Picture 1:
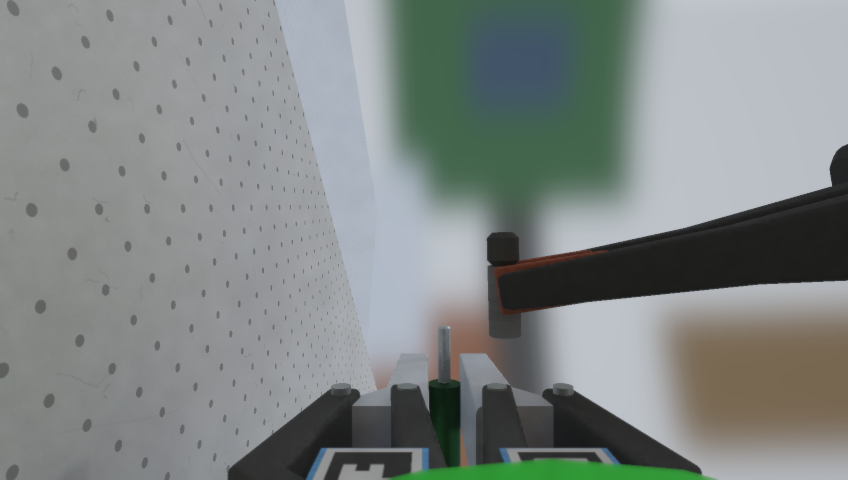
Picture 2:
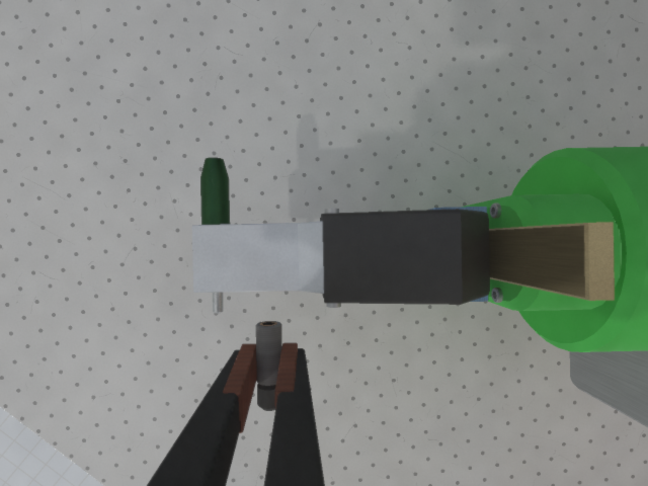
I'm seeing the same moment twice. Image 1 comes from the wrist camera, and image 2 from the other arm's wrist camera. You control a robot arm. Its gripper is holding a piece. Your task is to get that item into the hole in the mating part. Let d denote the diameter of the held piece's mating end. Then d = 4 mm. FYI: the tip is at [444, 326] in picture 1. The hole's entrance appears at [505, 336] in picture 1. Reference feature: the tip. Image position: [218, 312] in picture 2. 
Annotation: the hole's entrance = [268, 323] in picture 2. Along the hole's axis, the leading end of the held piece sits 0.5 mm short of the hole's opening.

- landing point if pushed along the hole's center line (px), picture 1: [444, 324]
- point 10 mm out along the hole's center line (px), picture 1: [506, 373]
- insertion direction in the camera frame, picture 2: [0.02, 1.00, 0.03]
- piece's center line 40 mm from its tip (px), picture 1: [444, 453]
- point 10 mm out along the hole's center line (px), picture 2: [268, 293]
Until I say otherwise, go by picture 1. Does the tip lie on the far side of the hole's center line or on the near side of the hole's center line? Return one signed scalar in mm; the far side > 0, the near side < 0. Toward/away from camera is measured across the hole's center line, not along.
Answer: 19.3
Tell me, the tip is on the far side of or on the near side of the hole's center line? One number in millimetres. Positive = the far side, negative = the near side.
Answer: 19.3
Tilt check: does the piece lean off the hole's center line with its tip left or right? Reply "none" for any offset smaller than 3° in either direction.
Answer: none
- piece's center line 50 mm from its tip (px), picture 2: [214, 179]
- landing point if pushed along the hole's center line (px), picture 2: [218, 314]
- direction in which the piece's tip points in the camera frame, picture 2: [0.02, 1.00, 0.01]
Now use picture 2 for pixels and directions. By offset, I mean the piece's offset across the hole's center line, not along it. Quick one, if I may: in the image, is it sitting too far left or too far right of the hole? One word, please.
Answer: left
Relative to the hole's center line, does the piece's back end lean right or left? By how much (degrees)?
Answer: 0°
